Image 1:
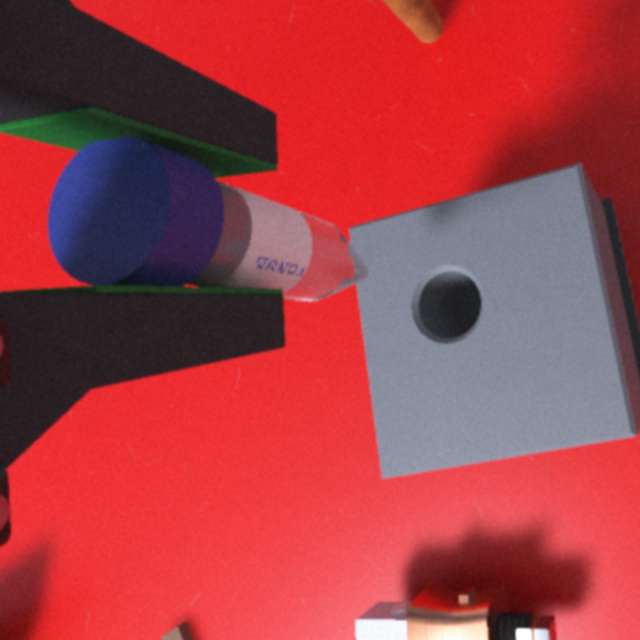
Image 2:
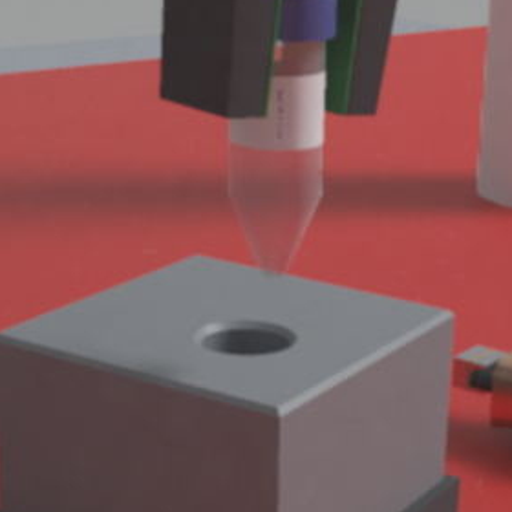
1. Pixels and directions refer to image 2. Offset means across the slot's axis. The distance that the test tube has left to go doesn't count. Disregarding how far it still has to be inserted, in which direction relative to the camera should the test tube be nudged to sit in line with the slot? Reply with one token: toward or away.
away

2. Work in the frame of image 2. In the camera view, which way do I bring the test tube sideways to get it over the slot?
To the left

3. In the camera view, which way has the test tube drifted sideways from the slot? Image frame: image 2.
To the right
